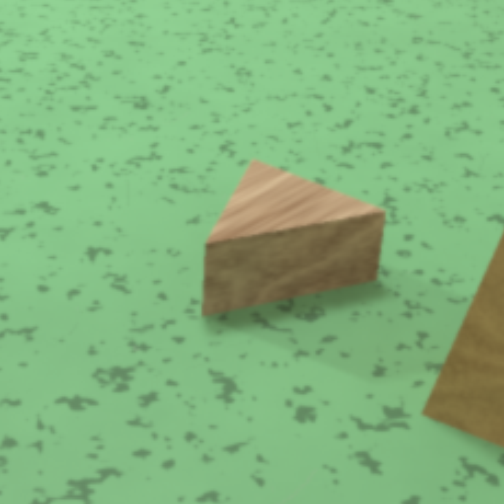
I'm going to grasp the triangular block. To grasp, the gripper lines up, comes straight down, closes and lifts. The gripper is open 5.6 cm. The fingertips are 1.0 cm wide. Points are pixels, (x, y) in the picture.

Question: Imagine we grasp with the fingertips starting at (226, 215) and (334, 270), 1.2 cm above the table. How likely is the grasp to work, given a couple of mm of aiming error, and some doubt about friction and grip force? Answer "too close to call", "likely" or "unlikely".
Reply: too close to call
